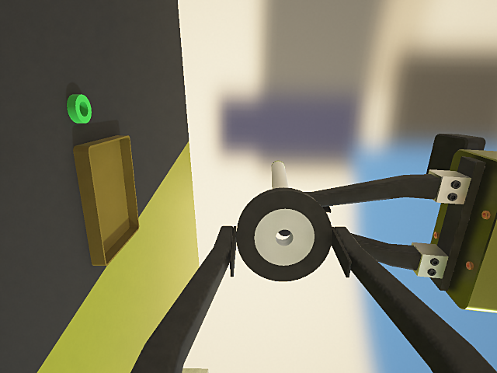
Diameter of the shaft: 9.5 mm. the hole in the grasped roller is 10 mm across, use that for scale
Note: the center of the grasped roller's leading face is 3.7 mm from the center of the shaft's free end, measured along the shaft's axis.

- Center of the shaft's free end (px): [285, 229]
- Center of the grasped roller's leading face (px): [282, 231]
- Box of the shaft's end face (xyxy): [277, 222, 292, 236]
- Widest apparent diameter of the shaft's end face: 15 px
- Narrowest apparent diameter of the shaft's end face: 14 px
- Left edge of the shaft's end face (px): [277, 230]
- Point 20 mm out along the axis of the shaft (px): [287, 245]
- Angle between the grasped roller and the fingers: 10.8°
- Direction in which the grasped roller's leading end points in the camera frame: [-0.01, -0.20, 0.98]
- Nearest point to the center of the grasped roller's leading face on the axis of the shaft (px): [285, 232]
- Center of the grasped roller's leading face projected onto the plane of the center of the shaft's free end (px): [282, 229]

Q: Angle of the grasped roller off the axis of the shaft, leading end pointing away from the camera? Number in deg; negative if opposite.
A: 5.8

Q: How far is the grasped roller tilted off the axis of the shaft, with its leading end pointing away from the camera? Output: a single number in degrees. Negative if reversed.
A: 5.8

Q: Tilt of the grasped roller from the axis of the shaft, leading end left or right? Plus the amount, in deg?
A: 5.2° left

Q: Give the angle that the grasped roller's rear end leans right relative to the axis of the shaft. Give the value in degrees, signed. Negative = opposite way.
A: 5.2

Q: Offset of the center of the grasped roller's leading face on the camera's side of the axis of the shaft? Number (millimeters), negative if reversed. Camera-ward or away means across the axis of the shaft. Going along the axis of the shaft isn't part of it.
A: 0.4
